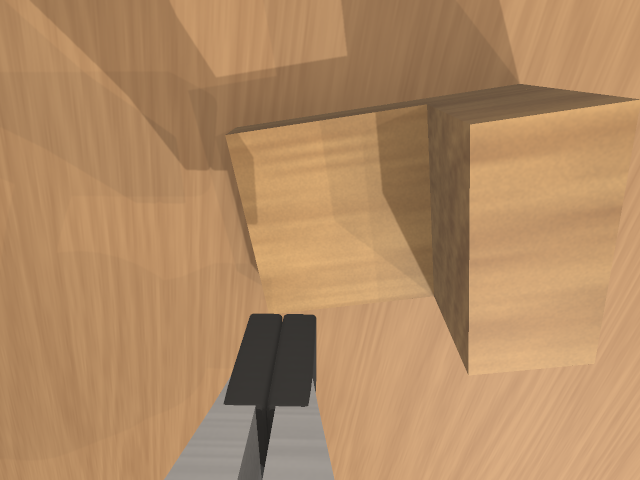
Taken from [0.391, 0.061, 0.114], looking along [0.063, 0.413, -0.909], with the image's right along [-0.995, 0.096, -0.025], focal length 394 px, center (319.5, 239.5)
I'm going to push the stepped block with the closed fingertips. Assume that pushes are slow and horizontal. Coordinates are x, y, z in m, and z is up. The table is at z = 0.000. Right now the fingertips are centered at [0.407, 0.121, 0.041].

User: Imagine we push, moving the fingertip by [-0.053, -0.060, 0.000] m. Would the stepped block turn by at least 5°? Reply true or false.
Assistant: true

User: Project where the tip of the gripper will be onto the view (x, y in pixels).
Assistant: [555, 34]

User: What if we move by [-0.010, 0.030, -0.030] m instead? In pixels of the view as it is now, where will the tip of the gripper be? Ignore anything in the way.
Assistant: [337, 355]

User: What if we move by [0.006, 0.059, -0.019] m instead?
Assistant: [294, 449]
